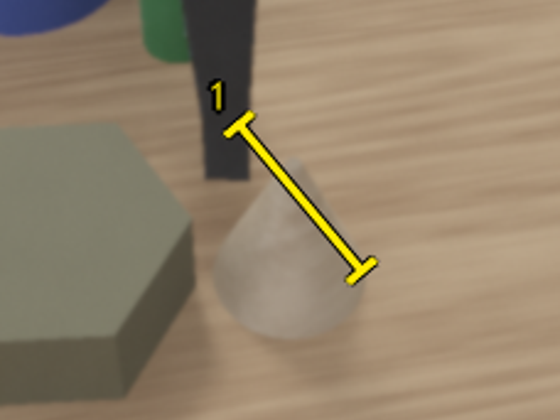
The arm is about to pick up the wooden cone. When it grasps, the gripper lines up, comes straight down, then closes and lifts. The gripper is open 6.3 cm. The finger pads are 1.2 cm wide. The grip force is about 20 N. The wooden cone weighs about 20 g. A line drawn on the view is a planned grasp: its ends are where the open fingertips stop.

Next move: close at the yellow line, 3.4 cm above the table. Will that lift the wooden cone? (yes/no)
yes
